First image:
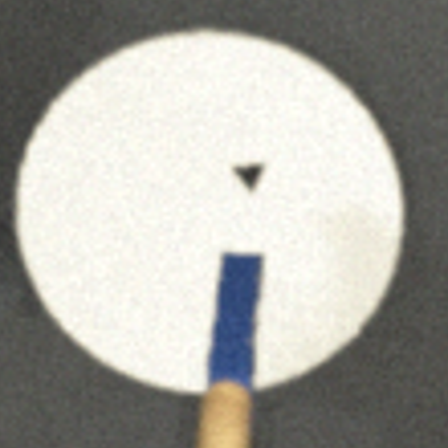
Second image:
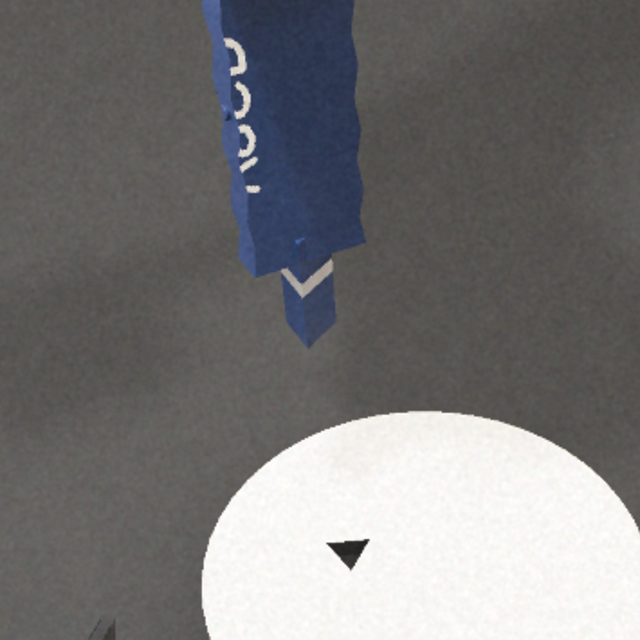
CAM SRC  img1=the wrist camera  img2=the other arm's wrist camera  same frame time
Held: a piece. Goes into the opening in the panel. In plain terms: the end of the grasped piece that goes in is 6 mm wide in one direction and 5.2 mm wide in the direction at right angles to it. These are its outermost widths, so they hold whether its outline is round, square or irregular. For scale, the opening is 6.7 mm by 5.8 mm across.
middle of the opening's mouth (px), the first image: (249, 174)
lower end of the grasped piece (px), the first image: (243, 263)
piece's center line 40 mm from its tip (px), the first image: (227, 417)
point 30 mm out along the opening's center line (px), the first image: (243, 246)
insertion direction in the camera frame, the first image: [0.05, -0.31, 0.95]
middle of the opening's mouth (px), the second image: (349, 550)
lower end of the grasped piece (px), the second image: (310, 331)
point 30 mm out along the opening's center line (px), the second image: (337, 399)
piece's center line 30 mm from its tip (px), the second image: (287, 92)
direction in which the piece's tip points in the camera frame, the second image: [0.04, 0.72, 0.69]
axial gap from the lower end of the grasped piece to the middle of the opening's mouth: 42 mm
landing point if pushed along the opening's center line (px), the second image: (332, 556)
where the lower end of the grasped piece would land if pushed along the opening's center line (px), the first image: (251, 160)
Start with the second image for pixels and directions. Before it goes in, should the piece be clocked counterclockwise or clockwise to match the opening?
counterclockwise
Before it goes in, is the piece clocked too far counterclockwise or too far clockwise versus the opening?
clockwise
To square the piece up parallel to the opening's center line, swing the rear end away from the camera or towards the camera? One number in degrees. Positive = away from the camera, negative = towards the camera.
0
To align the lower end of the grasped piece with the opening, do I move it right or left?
right
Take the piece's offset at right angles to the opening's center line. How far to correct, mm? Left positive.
-3 mm
